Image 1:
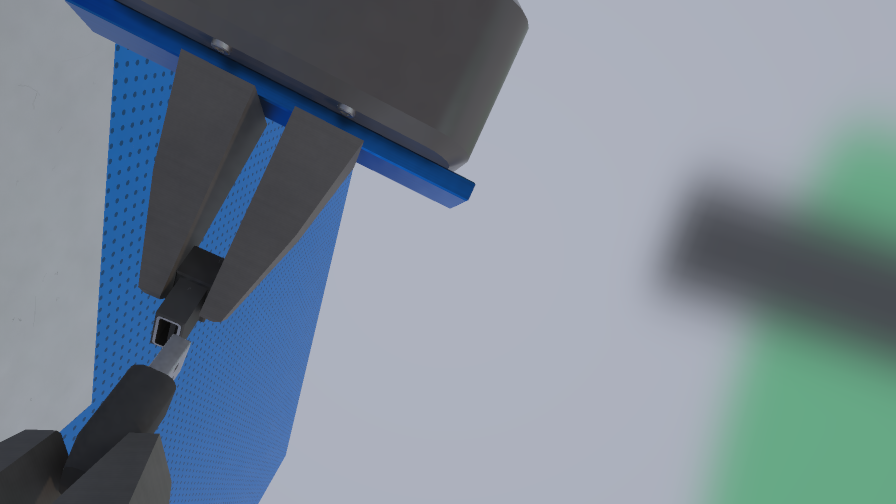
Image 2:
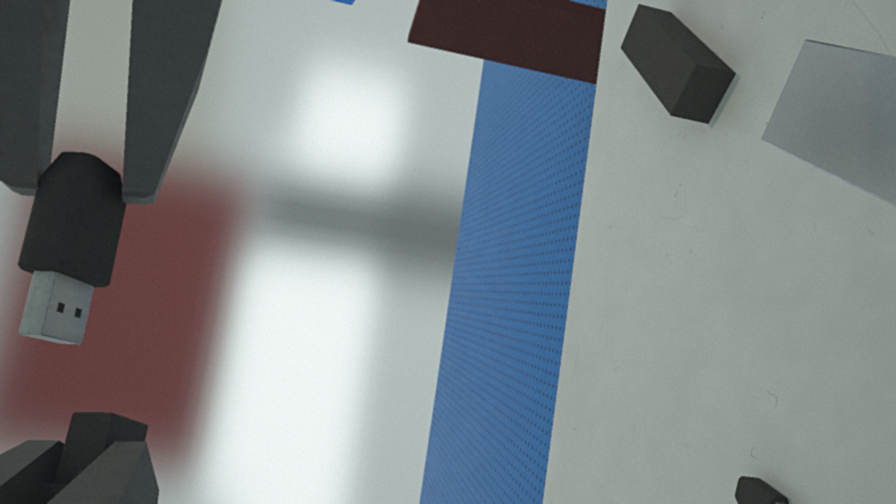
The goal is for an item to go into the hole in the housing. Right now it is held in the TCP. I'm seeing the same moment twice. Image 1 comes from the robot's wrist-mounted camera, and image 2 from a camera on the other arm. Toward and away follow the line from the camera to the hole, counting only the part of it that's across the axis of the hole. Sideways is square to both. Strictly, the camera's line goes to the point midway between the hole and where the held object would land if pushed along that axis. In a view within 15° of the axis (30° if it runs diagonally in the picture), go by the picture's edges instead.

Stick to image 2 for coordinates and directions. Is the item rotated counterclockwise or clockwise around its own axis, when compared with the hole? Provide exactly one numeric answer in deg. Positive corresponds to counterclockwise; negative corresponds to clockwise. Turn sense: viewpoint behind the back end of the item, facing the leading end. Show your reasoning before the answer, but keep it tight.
Across its leading end, its midline runs from (39, 339) to (62, 340)
Matched to the hole, that would run from (39, 339) to (63, 340)
So it's rolled about 1° clockwise
So: -1
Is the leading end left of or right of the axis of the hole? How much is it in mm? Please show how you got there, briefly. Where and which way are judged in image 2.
Leading end at (51, 339), hole at (112, 418)
Gap along the axis ≈ 12.0 mm
Pushed straight in, it lands at (32, 404)
Its miss has a component of 82.4 px left
Scale that way ≈ 5.97 px/mm
Offset = 82.4 / 5.97 = 13.8 mm
So: 13.8 mm left
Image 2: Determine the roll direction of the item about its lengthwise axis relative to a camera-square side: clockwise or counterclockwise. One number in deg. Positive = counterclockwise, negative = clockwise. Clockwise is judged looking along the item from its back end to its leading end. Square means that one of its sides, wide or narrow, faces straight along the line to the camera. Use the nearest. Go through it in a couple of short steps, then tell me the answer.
Across its leading end, its midline runs from (39, 339) to (62, 340)
Square to the camera, that would run from (37, 338) to (65, 341)
So it's rolled about 35° clockwise
So: -35
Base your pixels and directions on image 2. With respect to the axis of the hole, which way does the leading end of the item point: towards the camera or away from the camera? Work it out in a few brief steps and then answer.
Leading end at (51, 339)
30 mm back along its center line: (85, 192)
If it were straight, that would be at (92, 200)
The difference has a component of 8.2 px towards the camera
At about 2.05 px/mm, that's 8.2 / 2.05 = 4.0 mm
Its back end leans asin(4.0 / 30) = 8° that way, so its leading end points away from the camera
So: Away
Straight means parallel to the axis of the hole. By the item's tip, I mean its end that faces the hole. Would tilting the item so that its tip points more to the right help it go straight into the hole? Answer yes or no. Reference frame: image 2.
no
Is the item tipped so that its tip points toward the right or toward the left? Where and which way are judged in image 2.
Its tip points toward the right.
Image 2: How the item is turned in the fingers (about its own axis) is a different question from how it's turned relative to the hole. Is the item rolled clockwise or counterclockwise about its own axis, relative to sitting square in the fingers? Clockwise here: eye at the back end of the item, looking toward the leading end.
Clockwise
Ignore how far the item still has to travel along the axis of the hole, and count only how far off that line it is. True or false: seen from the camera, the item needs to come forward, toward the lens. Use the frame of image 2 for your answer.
False
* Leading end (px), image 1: (177, 352)
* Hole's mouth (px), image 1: (166, 334)
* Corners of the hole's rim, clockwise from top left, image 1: (159, 317), (178, 325), (172, 350), (154, 342)
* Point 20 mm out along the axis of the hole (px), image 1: (123, 398)
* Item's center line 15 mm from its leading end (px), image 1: (141, 401)
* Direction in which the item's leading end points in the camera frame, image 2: [-0.04, 0.96, -0.28]
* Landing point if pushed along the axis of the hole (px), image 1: (200, 314)
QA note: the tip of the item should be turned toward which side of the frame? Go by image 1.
Left
